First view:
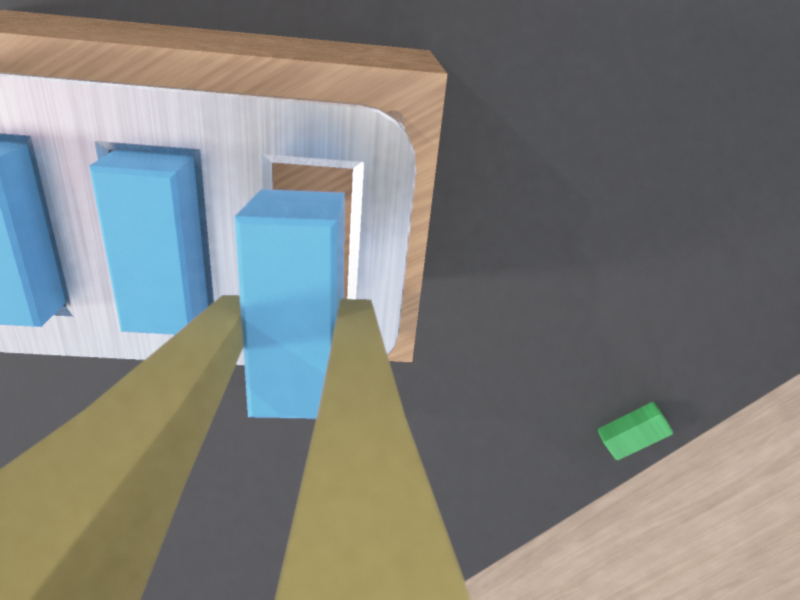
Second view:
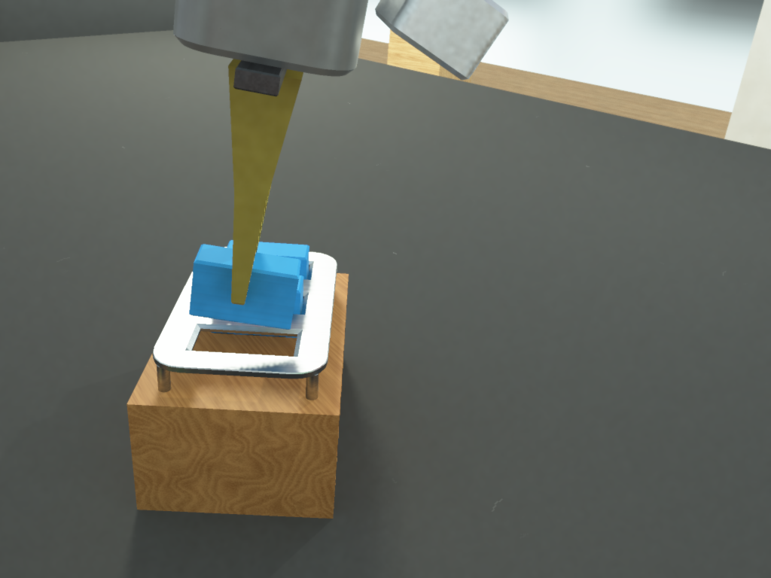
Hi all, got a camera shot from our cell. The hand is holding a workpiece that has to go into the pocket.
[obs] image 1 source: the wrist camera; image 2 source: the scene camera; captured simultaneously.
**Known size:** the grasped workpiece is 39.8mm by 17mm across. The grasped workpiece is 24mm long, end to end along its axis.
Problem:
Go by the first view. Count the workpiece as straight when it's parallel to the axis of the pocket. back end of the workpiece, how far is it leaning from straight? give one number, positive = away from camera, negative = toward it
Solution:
-7°
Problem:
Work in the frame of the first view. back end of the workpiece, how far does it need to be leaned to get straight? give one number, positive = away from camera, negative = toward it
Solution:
+7°
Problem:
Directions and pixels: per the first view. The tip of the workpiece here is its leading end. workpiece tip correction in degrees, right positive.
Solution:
-2
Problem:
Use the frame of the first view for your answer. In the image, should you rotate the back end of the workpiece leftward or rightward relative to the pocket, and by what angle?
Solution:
Rightward, 2°
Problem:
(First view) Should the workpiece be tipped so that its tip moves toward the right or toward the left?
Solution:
Its tip should move toward the left.
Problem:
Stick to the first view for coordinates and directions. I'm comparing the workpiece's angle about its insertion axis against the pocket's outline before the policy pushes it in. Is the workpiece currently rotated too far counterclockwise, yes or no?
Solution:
Yes.
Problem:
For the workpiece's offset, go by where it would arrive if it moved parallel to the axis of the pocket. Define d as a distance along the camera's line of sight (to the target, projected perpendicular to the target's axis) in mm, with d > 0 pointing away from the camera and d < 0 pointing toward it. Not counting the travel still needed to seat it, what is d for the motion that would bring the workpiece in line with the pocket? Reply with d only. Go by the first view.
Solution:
-1.3
